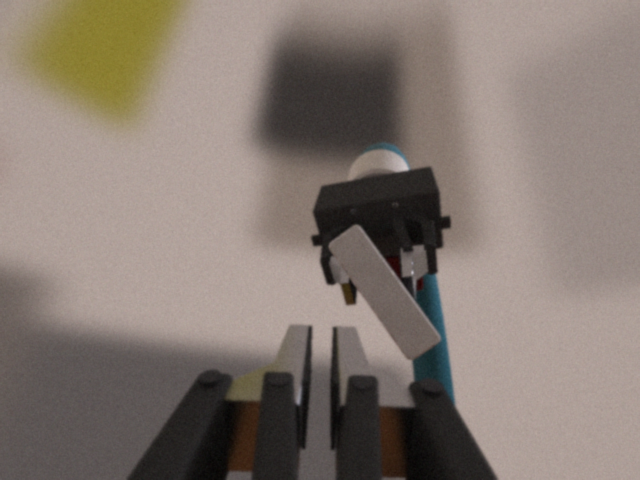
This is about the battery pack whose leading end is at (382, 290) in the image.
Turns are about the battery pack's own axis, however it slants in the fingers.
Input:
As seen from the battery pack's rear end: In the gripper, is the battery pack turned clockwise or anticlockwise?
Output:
Clockwise
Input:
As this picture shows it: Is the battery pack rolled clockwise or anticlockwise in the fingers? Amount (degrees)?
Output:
Anticlockwise, 29 degrees
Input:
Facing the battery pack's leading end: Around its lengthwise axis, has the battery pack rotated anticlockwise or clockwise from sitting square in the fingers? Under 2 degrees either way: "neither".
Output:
Anticlockwise
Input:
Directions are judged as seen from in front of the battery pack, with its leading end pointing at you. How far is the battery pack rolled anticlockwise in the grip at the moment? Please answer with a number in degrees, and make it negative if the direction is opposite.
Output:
29
